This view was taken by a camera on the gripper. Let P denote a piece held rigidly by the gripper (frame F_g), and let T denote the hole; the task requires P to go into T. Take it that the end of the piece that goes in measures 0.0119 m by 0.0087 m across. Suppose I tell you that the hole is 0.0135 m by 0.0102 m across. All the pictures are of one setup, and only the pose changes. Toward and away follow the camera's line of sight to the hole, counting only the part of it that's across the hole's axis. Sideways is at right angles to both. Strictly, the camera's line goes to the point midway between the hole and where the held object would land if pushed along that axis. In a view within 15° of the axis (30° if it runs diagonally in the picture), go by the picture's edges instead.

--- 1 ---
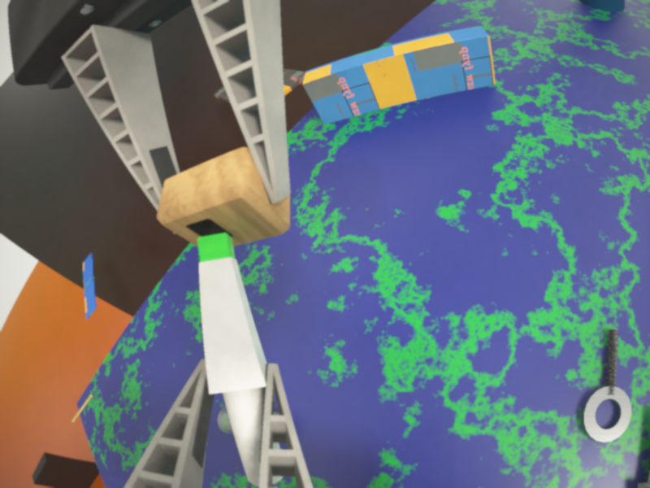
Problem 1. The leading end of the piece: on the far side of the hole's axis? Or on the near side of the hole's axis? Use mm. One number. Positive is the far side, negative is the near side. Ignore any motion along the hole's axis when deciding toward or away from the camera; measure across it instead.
-5.9
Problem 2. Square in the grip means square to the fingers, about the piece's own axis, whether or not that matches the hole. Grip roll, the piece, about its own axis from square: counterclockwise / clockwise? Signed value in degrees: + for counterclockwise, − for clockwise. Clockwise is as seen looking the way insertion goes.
-3
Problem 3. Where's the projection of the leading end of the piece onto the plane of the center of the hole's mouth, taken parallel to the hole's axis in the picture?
(216, 222)

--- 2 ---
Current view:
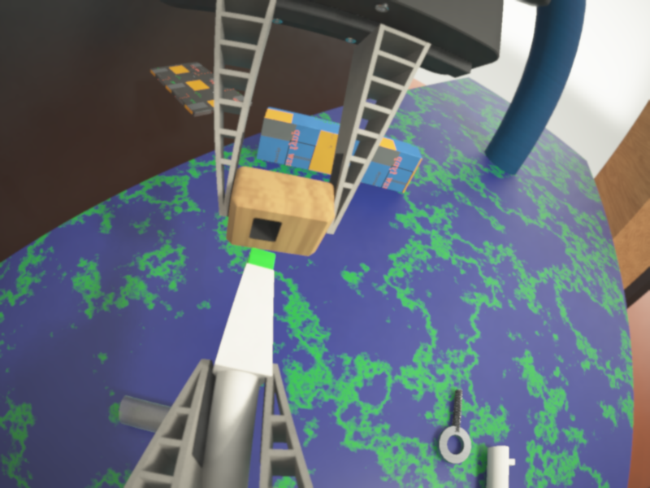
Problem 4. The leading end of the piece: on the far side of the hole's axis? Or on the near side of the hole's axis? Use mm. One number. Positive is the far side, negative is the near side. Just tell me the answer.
6.0
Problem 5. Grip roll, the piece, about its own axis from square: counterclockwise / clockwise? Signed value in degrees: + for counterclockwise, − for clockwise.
-16
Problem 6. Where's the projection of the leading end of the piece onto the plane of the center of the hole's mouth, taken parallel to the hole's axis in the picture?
(262, 239)
